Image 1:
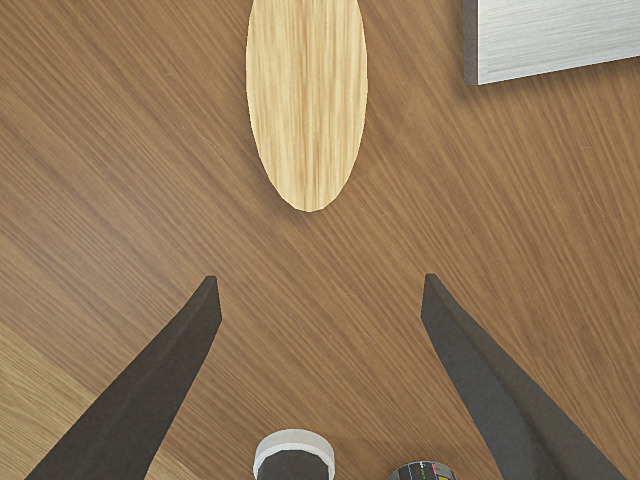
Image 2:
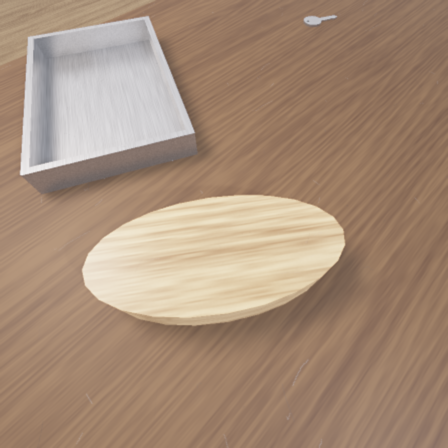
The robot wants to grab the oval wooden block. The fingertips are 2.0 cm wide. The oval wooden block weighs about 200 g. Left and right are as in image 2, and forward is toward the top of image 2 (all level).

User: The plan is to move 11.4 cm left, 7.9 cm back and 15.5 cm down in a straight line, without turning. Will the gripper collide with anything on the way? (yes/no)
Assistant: yes
